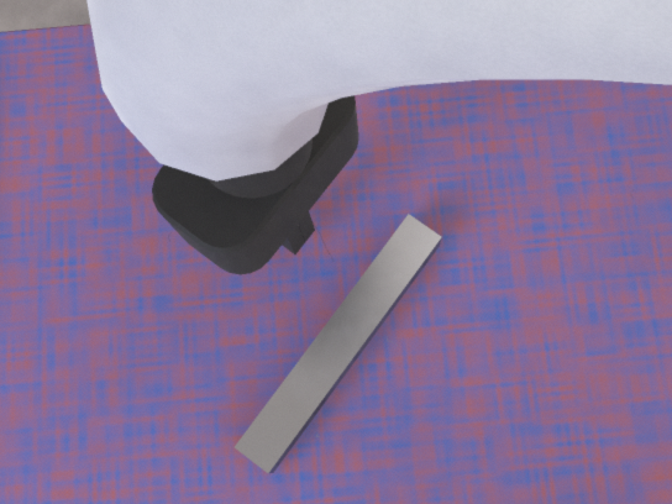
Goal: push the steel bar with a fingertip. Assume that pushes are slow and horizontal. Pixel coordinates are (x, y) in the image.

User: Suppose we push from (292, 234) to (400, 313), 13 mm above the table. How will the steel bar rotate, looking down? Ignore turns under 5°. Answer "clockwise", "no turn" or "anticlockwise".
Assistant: clockwise

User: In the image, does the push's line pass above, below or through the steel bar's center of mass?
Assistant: Above it

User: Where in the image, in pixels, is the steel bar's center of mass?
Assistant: (341, 341)

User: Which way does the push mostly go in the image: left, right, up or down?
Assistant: right
